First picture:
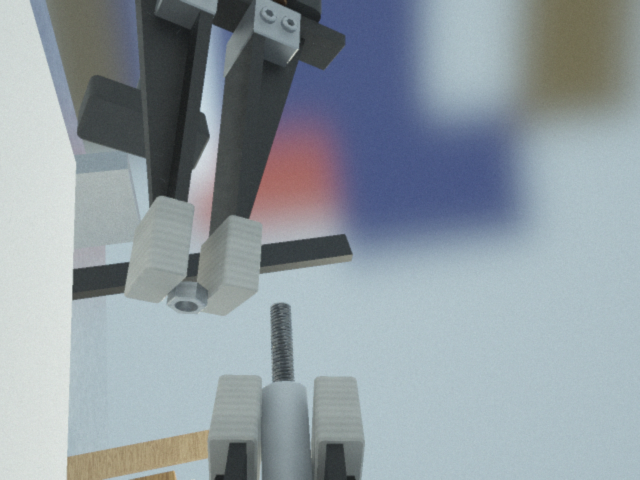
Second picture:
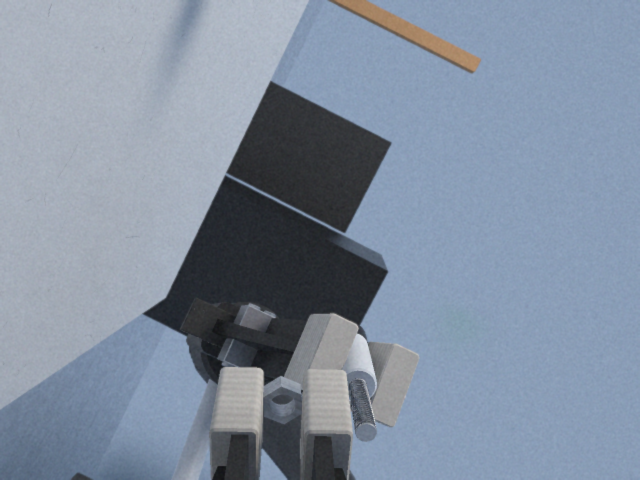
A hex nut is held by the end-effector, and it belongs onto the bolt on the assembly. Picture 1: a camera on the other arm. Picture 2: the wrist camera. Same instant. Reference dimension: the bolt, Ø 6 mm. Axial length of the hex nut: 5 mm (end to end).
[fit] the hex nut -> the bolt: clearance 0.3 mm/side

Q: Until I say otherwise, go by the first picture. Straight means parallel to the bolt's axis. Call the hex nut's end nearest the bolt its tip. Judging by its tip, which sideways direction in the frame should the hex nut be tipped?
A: Right
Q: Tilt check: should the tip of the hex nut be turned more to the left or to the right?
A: right
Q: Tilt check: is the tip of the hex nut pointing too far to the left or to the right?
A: left
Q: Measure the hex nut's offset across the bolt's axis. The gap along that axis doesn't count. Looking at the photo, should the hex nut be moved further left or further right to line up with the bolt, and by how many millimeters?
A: Further right, 26 mm
